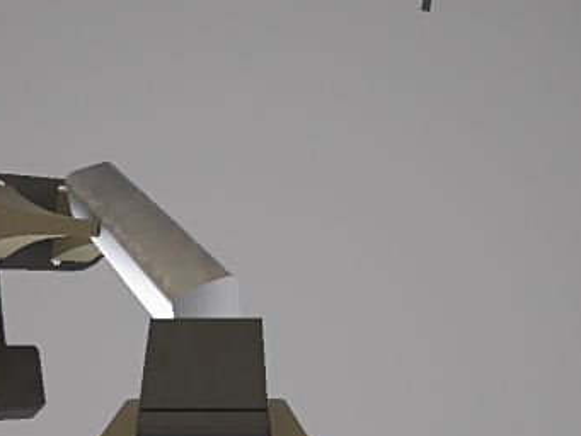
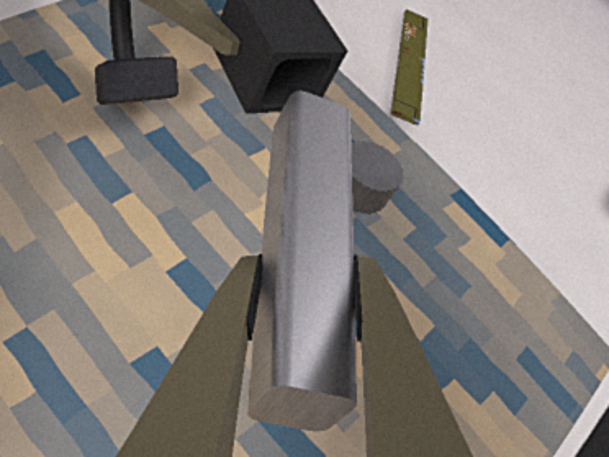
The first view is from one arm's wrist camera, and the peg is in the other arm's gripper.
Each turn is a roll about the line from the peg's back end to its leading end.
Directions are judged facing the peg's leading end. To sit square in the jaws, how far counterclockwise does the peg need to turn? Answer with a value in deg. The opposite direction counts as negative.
-24.7
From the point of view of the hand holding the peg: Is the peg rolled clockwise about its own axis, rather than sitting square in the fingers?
yes
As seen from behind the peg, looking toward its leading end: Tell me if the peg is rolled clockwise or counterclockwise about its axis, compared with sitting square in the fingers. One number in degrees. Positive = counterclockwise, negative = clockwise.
-24.7
